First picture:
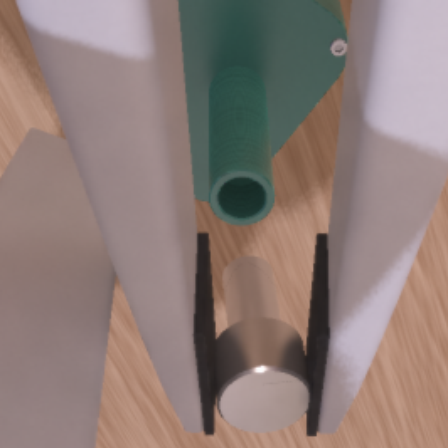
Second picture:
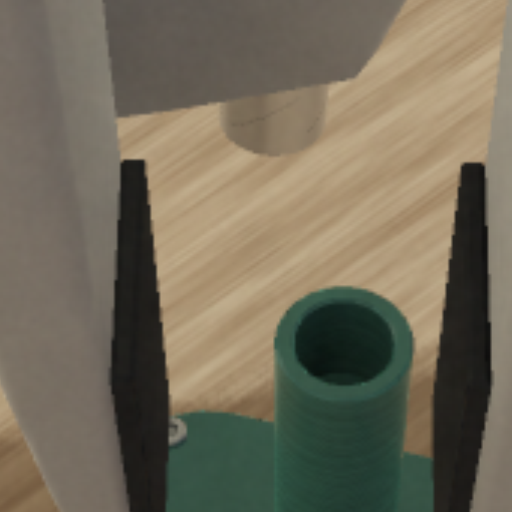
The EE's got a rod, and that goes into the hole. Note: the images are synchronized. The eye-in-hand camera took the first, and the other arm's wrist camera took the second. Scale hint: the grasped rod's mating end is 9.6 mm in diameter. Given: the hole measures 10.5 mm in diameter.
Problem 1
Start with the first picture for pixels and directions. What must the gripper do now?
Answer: Swing the rod's tail end 3 degrees to the left and 4 degrees toward the viewer, pivoting on its tip. Shift the rod 8 mm away from the viewer. Then slide it straight in.

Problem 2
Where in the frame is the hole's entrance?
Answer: [241, 198]

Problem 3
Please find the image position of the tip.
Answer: [247, 271]

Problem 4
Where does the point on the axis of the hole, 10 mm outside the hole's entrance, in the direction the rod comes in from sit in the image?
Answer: [242, 224]

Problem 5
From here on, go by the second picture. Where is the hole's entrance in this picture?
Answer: [344, 341]

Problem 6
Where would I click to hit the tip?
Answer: [271, 126]

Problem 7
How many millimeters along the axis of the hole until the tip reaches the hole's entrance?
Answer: 38 mm

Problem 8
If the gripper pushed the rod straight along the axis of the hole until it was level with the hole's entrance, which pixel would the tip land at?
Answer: [271, 363]

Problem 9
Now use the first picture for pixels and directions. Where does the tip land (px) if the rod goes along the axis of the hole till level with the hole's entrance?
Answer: [242, 166]

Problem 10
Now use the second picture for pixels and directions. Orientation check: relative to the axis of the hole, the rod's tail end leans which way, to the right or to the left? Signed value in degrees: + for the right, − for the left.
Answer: 2

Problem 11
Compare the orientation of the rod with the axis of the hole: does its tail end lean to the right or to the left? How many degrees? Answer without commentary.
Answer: right, 2 degrees
